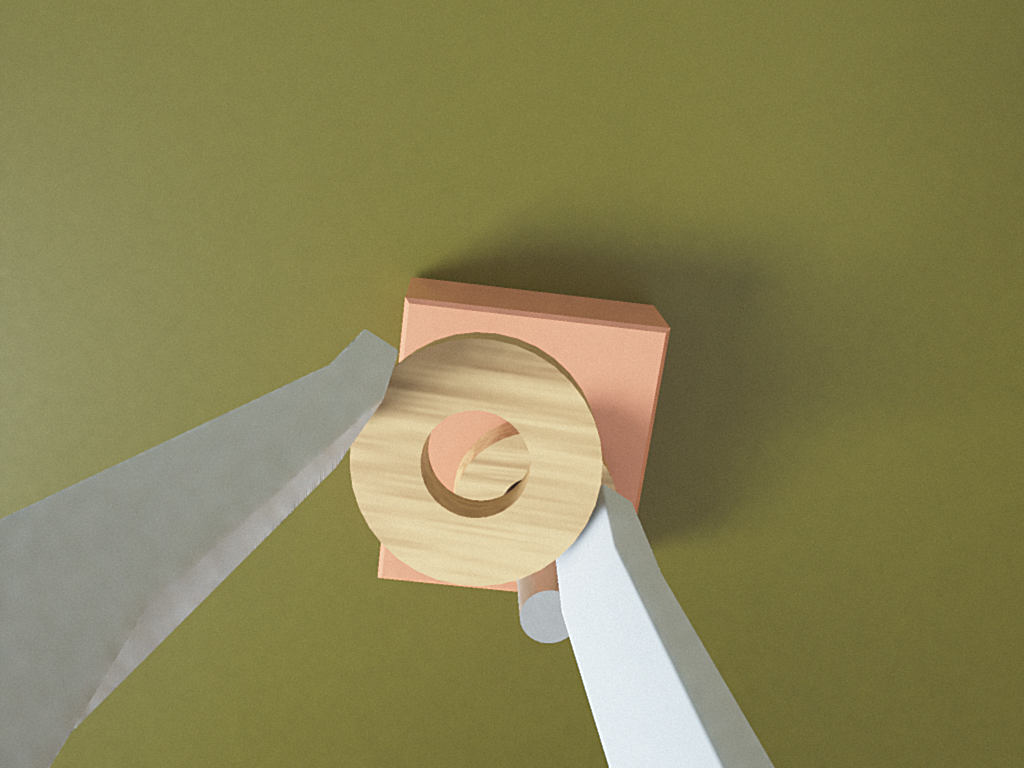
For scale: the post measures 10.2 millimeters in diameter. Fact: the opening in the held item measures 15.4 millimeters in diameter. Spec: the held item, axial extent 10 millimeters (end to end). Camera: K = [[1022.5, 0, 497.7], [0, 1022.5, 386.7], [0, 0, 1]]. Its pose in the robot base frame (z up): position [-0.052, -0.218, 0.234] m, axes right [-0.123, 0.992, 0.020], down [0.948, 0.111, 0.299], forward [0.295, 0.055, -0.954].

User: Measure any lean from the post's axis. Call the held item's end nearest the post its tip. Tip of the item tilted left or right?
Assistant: Right
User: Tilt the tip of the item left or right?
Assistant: Left
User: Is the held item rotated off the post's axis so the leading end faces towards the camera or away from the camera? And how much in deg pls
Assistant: Away, 9.1°
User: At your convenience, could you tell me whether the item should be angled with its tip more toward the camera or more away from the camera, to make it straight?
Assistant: Toward
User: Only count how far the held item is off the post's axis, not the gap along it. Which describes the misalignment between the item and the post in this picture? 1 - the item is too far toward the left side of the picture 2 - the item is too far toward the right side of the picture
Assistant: 1
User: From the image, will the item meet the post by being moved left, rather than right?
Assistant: No
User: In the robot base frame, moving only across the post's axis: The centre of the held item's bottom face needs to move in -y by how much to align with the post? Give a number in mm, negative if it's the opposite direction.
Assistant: -16.2
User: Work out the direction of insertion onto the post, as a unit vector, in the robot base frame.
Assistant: [0.00, 0.00, -1.00]
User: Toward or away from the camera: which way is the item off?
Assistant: Toward the camera
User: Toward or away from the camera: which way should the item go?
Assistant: Away from the camera
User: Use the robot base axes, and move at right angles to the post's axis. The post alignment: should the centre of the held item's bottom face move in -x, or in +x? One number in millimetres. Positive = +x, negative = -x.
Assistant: 34.4
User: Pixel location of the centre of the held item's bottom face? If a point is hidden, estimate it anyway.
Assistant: (479, 450)
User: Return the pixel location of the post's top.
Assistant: (549, 616)
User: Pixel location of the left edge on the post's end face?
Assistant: (520, 619)
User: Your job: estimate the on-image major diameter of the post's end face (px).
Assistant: 59 px
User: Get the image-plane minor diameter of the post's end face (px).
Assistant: 52 px
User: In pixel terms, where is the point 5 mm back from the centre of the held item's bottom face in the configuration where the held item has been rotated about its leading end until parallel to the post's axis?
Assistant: (480, 462)
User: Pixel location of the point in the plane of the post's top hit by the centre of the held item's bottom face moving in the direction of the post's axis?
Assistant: (479, 419)
